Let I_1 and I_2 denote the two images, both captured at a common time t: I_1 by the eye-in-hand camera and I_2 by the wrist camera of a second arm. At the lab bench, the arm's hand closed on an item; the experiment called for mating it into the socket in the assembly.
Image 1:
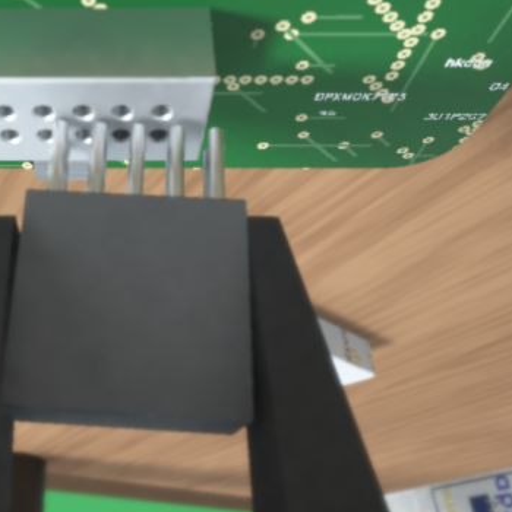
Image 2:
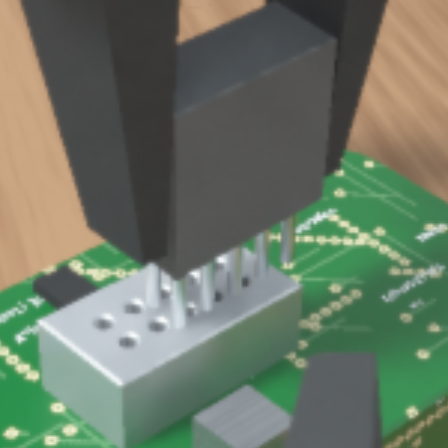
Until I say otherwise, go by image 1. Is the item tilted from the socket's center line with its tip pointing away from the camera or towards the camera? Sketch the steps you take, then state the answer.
Tip at (137, 138)
30 mm back along its center line: (127, 358)
If it were straight, that would be at (142, 354)
The difference has a component of 5.3 px away from the camera
At about 2.6 px/mm, that's 5.3 / 2.6 = 2.0 mm
Its back end leans asin(2.0 / 30) = 4° that way, so its tip points towards the camera
Answer: towards
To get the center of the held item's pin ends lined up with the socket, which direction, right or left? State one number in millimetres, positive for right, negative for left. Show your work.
Tip at (137, 138), socket at (83, 124)
Gap along the axis ≈ 1.0 mm
Pushed straight in, it lands at (137, 132)
Its miss has a component of 54.1 px right
Scale that way ≈ 7.44 px/mm
Offset = 54.1 / 7.44 = 7.3 mm
Answer: -7.3
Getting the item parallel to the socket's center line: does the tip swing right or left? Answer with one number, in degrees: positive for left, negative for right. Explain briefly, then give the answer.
Tip at (137, 138)
30 mm back along its center line: (127, 358)
If it were straight, that would be at (142, 354)
The difference has a component of 14.7 px left
At about 8.73 px/mm, that's 14.7 / 8.73 = 1.7 mm
Its back end leans asin(1.7 / 30) = 3° that way, so its tip points right
Answer: 3
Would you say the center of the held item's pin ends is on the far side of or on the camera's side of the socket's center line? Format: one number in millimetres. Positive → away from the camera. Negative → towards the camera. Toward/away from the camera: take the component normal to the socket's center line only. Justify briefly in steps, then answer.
Image 1: tip at (137, 138), socket at (83, 124)
Image 2: tip at (221, 280), socket at (174, 301)
Let g be the gap along the axis, d the offset away from image 1's camera, and s the offset to the right in image 1
s ≈ 7.3 mm
In image 1 it looks 1.6 mm out along the axis: 0.8 g + 0.6 d - 0.03 s = 1.6
In image 2 it looks 2.9 mm out along the axis: 0.79 g - 0.47 d + 0.4 s = 2.9
Solving: g = 1.0 mm, d = 1.7 mm
Answer: 1.7
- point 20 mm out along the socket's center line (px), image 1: (80, 260)
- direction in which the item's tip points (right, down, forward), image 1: [0.06, -0.91, 0.40]
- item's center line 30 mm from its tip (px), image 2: (226, 103)
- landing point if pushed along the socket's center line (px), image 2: (221, 286)
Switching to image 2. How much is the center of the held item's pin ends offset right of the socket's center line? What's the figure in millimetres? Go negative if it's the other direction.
6.6
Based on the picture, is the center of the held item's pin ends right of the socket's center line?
yes
